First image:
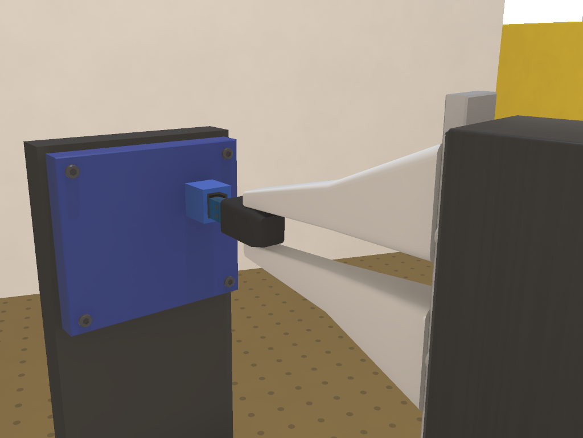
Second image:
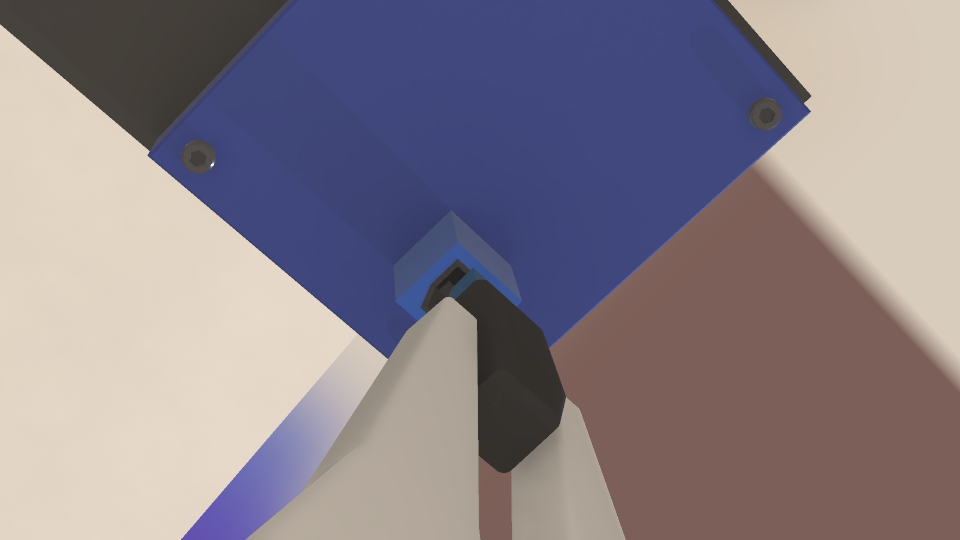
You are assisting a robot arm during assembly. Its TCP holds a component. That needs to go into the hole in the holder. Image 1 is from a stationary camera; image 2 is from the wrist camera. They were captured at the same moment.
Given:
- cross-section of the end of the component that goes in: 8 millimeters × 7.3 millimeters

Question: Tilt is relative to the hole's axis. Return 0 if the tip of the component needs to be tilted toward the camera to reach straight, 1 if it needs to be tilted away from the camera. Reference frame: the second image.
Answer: 0
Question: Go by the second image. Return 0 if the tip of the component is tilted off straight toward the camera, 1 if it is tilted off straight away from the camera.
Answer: 1
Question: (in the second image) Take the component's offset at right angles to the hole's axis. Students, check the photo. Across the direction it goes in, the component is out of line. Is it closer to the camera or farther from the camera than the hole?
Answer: Closer
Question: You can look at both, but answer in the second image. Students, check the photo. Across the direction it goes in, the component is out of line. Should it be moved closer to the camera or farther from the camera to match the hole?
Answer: Farther
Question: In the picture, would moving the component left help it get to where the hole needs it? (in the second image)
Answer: Yes
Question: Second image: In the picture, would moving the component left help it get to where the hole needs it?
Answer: Yes
